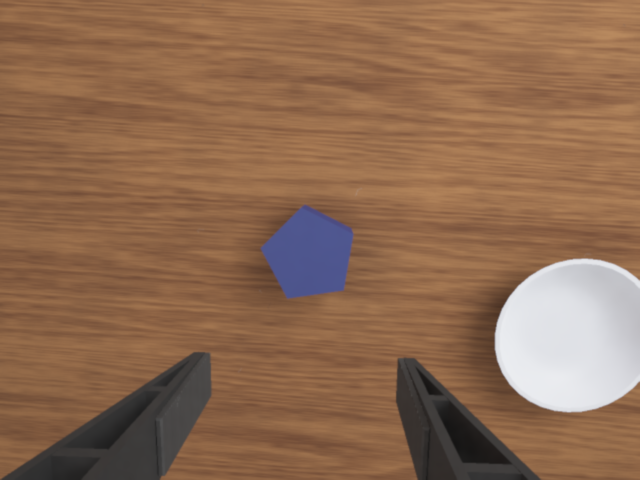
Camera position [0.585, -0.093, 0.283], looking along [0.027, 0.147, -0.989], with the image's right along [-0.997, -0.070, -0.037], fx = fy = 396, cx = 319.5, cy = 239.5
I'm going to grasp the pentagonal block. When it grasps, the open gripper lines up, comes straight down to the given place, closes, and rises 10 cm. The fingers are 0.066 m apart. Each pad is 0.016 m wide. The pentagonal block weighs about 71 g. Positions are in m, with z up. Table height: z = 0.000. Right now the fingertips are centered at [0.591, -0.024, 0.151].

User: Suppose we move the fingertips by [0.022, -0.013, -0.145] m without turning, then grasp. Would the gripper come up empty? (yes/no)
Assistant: yes
